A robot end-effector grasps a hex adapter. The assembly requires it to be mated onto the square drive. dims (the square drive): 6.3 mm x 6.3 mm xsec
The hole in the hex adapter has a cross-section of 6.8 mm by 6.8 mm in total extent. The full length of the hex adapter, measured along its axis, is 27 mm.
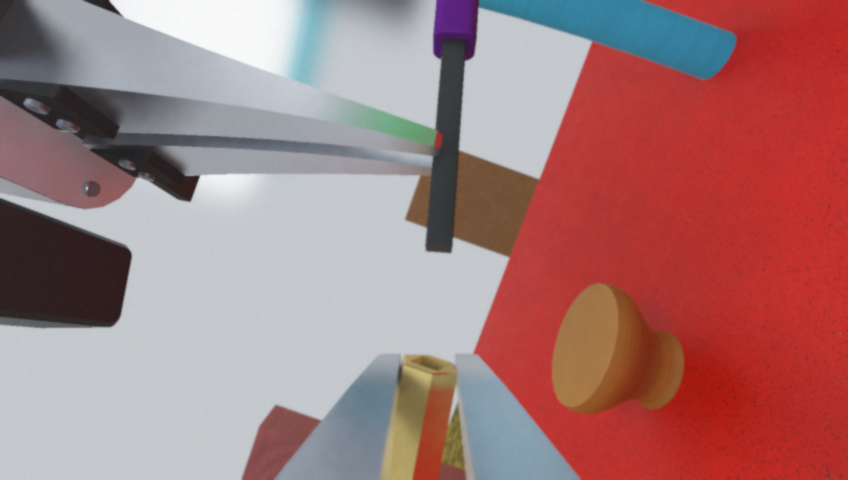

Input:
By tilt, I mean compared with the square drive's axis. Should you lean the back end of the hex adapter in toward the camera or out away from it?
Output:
toward
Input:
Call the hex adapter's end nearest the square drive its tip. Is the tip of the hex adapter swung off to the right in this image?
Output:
Yes.
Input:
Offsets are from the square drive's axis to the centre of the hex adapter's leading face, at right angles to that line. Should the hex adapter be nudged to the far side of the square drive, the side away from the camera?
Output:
Yes
